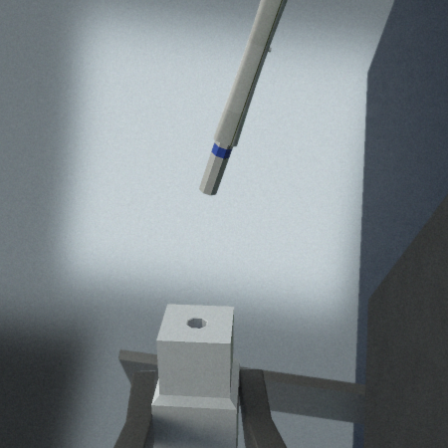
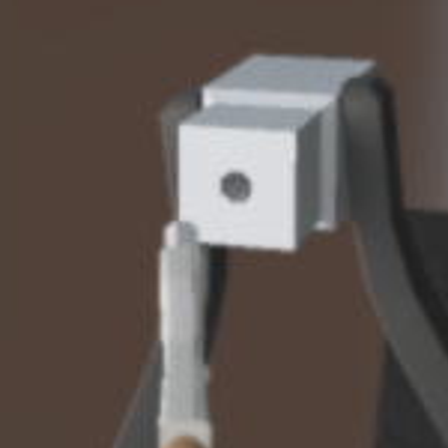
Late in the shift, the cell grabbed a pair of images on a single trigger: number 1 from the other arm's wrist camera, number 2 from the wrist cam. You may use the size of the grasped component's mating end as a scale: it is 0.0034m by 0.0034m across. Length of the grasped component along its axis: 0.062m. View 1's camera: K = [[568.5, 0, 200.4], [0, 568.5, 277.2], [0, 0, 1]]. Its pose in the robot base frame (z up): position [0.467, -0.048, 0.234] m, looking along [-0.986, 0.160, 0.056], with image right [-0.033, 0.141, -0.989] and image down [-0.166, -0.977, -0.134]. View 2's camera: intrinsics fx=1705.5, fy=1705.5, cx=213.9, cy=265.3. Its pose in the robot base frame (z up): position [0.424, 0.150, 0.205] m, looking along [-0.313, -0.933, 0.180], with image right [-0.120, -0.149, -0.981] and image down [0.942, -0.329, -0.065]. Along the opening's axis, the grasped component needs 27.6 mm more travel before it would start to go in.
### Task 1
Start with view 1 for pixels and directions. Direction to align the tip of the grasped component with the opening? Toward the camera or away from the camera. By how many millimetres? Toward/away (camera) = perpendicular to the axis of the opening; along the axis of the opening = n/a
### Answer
Toward, 2 mm
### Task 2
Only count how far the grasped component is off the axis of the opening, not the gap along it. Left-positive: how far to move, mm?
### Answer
2 mm
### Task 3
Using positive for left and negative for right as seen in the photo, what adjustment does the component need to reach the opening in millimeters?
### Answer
+2 mm
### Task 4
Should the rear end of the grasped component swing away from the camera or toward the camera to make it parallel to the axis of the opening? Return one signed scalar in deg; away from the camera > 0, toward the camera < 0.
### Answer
13.5
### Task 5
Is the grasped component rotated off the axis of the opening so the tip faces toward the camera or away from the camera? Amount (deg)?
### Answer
Away, 13.5°
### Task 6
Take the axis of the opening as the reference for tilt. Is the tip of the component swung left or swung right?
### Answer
It's swung left.
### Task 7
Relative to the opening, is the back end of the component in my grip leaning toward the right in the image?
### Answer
Yes
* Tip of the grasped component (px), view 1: [207, 190]
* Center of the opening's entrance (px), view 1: [197, 322]
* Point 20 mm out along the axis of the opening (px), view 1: [195, 232]
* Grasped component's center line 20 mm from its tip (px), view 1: [242, 89]
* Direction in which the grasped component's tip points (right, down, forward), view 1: [-0.28, 0.73, 0.62]
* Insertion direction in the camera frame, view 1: [0.01, 0.89, 0.45]
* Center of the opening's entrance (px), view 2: [236, 187]
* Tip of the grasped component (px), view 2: [182, 234]
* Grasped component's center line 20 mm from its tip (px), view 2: [183, 332]
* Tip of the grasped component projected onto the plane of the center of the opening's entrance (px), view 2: [254, 171]
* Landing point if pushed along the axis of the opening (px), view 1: [208, 317]
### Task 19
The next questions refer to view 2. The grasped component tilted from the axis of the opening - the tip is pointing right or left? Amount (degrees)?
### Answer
Left, 18.1°
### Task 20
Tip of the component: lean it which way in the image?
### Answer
Right
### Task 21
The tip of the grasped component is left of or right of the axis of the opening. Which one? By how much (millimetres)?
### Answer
Right, 2 mm
